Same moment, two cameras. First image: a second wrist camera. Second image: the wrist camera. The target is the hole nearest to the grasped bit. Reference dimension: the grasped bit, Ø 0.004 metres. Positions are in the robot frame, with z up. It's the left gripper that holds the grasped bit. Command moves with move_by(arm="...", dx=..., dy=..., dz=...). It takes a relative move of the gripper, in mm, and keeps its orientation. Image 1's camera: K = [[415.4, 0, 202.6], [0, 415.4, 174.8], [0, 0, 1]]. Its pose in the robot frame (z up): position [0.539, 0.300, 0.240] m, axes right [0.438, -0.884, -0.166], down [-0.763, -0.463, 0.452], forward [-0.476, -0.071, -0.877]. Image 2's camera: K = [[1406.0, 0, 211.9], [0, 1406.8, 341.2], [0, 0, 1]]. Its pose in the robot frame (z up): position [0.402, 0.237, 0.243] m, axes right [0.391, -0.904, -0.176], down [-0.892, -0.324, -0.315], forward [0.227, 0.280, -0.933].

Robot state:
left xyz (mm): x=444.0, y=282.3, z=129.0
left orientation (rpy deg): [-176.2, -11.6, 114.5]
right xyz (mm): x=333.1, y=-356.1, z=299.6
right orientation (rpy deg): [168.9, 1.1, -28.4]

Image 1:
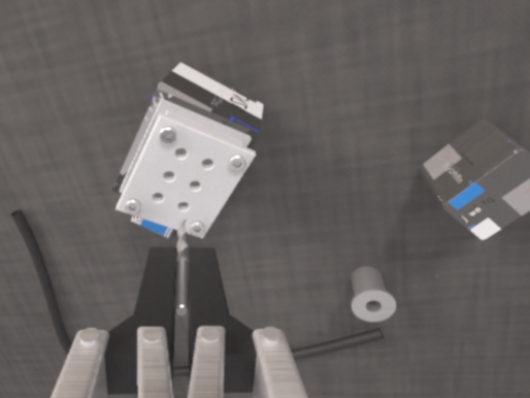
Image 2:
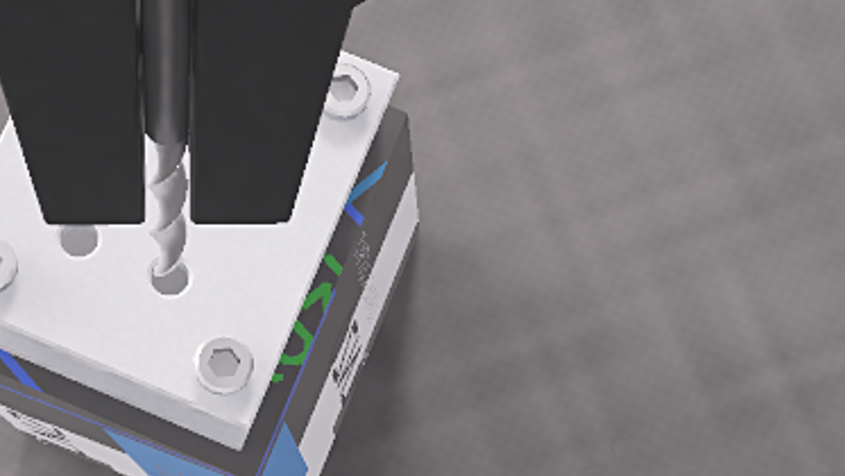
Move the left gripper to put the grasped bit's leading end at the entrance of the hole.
move_by(arm="left", dx=1.1, dy=2.1, dz=-8.0)
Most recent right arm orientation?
[168.9, 1.1, -28.4]
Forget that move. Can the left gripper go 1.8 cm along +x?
move_by(arm="left", dx=18.0, dy=0.0, dz=0.0)
